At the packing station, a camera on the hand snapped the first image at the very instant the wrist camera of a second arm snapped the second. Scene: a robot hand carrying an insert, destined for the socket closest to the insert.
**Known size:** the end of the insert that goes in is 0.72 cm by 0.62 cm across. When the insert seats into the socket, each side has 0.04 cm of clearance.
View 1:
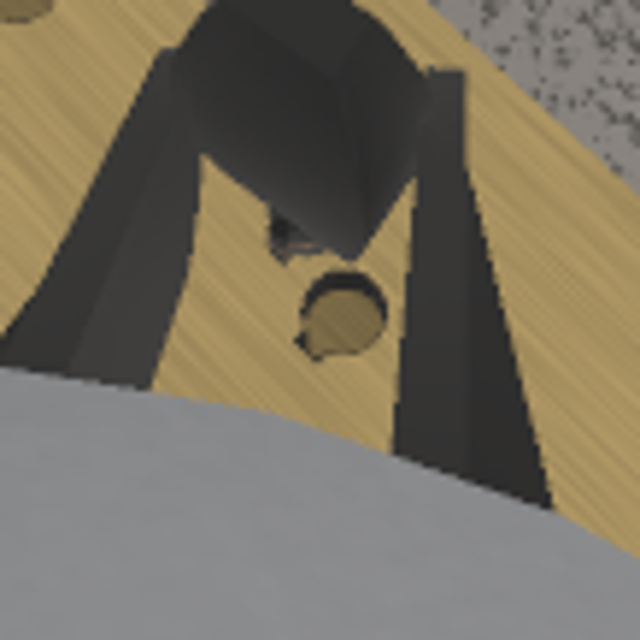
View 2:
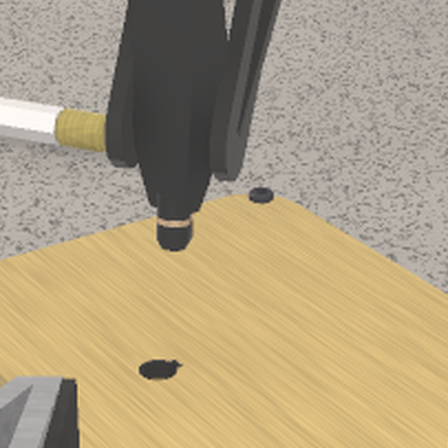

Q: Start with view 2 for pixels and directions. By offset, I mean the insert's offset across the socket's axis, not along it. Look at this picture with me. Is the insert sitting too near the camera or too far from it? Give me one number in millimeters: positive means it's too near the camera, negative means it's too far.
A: -1.7 mm
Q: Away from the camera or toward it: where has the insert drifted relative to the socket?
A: Away from it
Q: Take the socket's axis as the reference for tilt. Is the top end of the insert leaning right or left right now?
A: Right
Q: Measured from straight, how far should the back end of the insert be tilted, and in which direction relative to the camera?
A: 10°, toward the camera
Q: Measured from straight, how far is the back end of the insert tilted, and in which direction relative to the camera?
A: 10°, away from the camera
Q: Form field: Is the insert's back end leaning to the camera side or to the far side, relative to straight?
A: The back end leans 10° to the far side.
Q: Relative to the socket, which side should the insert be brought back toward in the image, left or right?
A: Left
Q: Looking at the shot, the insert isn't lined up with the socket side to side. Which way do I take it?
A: Left
